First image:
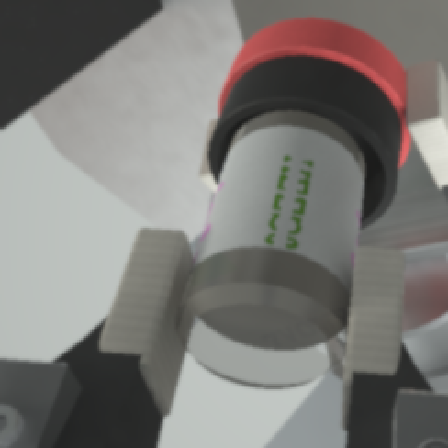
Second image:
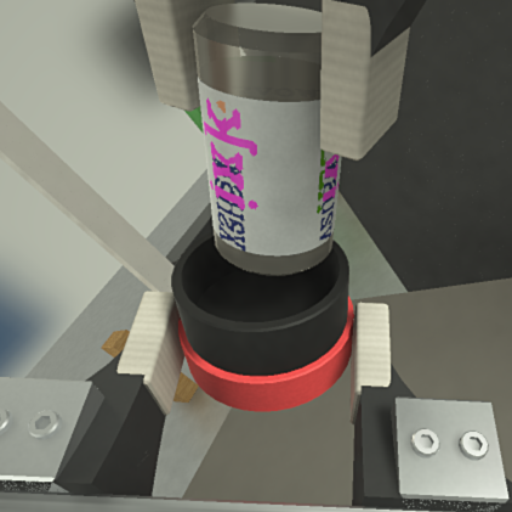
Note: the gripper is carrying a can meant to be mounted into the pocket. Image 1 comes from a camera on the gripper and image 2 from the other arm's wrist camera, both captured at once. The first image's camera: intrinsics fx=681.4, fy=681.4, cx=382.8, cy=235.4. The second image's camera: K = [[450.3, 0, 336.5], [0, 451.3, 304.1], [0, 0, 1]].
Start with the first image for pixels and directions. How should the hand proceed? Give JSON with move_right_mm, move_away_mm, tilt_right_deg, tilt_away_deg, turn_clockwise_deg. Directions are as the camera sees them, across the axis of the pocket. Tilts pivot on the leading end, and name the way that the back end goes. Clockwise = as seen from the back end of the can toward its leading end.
{"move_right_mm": 1.4, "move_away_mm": 5.6, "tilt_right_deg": -3, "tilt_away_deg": 4, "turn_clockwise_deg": 0}
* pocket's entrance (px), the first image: [302, 176]
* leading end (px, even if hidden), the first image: [298, 159]
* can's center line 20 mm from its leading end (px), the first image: [282, 236]
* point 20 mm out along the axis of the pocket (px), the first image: [281, 255]
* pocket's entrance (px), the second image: [261, 266]
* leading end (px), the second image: [274, 245]
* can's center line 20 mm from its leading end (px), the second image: [274, 157]
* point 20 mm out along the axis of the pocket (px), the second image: [250, 179]
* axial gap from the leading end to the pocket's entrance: 1.6 mm
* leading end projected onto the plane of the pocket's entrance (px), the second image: [275, 251]
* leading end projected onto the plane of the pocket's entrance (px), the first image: [300, 154]
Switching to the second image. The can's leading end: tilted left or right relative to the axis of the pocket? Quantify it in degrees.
5 degrees left
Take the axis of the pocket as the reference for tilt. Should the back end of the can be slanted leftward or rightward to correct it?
It should be slanted leftward.
